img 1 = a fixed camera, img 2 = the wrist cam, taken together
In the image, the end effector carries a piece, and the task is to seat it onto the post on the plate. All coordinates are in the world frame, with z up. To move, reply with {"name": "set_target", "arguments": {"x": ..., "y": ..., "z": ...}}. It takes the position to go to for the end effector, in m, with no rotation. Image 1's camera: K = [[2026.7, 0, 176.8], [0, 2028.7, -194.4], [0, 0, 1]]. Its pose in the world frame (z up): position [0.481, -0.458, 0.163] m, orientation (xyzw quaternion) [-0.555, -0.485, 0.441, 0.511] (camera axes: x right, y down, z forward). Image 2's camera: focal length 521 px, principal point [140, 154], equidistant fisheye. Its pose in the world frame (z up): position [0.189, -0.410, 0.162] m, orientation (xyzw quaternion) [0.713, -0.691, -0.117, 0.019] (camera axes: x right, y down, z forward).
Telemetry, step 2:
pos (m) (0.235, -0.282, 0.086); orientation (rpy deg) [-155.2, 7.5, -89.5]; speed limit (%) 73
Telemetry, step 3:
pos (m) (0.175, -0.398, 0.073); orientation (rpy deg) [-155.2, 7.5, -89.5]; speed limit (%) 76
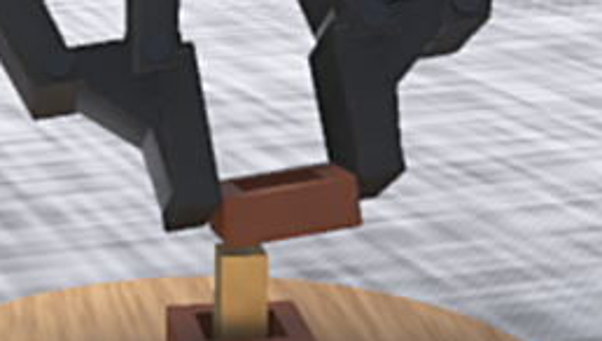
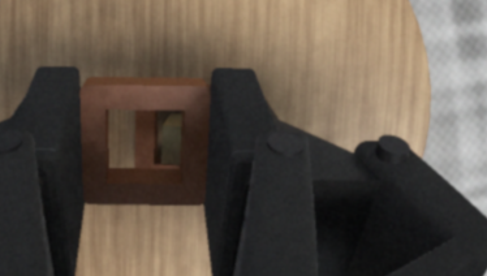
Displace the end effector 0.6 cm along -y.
{"name": "set_target", "arguments": {"x": 0.175, "y": -0.404, "z": 0.073}}
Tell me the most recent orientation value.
[-155.2, 7.5, -89.5]
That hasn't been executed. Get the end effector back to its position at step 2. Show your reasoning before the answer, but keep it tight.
Now at (0.175, -0.398, 0.073)
Move by (0.060, 0.116, 0.013)
x: 0.175 + 0.060 = 0.235
y: -0.398 + 0.116 = -0.282
z: 0.073 + 0.013 = 0.086
=> {"name": "set_target", "arguments": {"x": 0.235, "y": -0.282, "z": 0.086}}
